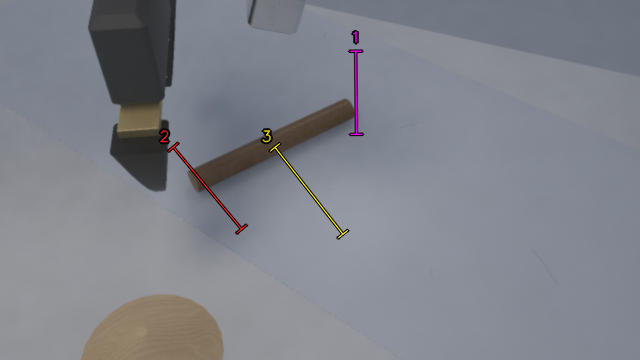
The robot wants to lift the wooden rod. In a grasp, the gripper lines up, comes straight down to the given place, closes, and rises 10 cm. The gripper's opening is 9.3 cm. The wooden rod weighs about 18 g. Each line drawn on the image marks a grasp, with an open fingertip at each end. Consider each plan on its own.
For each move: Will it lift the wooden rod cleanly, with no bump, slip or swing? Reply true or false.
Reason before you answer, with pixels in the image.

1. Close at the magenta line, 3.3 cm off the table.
Open fingertips: (356, 134) and (355, 51)
Way in: clear.
Between the pads: nothing. They close 1.7 cm short of it.
Answer: false

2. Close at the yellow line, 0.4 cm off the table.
Open fingertips: (275, 147) and (342, 234)
Way in: a finger hits the wooden rod at (276, 134).
Answer: false
